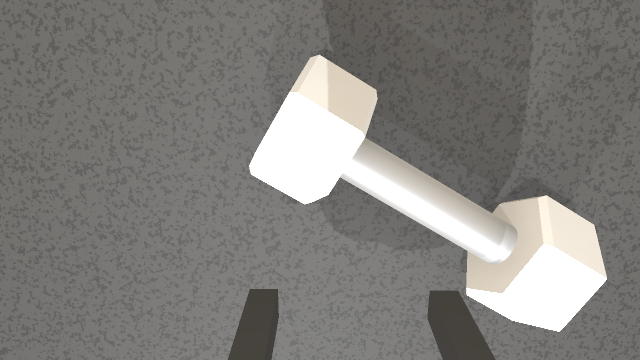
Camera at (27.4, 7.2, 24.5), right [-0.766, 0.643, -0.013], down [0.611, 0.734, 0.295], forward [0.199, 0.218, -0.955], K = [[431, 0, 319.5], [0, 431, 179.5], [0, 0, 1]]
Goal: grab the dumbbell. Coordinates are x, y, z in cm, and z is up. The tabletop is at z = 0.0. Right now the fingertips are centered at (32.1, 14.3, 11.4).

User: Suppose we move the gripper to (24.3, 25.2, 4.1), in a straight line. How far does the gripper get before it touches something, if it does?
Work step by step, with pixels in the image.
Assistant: Path of the gripper's tip: (353, 303) to (588, 280)
Height above the table: 11.4 cm to 4.1 cm
After 11.4 cm, a finger hits the dumbbell at (602, 275).
Answer: About 11.4 cm

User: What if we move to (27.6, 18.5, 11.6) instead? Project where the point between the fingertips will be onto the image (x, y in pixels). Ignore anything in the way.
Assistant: (531, 313)

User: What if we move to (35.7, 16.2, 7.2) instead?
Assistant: (313, 320)

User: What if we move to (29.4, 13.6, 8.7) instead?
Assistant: (391, 212)

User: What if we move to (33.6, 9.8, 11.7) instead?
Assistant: (233, 239)
